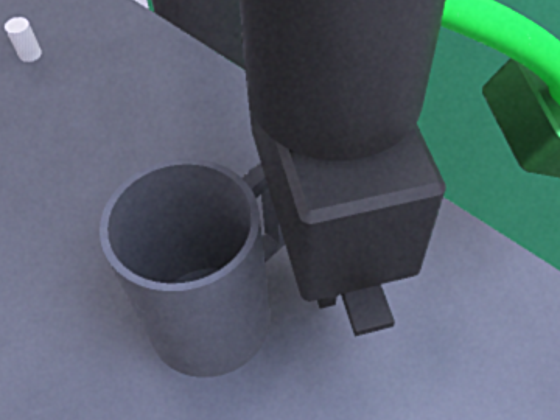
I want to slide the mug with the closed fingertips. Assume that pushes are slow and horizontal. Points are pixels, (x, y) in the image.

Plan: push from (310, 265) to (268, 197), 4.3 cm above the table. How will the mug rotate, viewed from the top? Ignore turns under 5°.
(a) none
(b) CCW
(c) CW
b

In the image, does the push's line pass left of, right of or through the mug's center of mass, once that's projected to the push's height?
Right of it

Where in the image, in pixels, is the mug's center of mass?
(207, 273)

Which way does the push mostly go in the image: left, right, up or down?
up
